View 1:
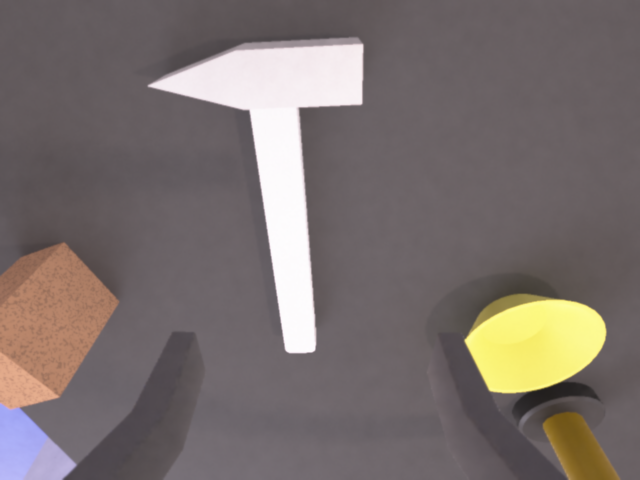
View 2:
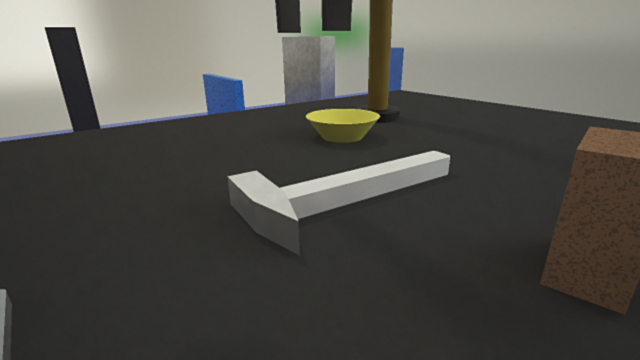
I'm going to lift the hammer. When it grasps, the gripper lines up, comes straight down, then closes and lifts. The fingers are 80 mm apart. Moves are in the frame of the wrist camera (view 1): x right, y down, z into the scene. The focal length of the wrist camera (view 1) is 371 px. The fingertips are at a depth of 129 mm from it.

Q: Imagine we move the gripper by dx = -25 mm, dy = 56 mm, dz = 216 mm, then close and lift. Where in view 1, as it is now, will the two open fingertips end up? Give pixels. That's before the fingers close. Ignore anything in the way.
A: (249, 343) and (335, 343)

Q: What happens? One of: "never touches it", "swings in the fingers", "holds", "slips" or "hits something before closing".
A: swings in the fingers

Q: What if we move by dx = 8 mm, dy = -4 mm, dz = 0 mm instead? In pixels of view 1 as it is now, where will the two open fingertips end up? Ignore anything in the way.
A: (224, 342) and (455, 342)

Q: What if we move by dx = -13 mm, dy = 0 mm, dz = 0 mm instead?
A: (164, 352) and (395, 353)

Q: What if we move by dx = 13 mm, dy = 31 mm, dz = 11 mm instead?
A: (245, 427) and (457, 428)
